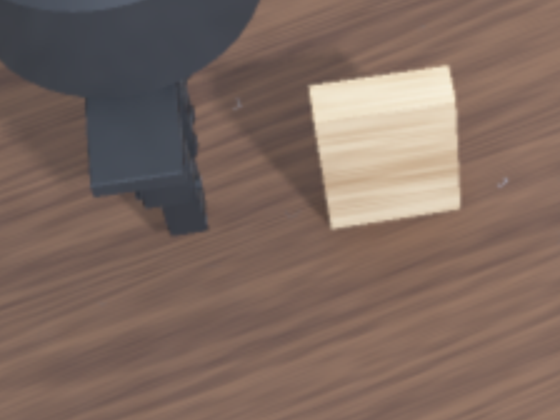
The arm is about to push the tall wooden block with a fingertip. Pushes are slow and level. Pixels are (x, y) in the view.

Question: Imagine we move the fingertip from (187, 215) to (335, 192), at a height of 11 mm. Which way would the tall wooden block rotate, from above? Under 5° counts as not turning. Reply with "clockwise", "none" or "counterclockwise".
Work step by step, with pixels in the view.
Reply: In the view, it goes mostly right.
The center of mass is at (388, 150). Projected to the push's height, it's at (391, 184).
The push's line passes through the center of mass.
Pushing right, through the center of mass, slides it with almost no turn.
Answer: none
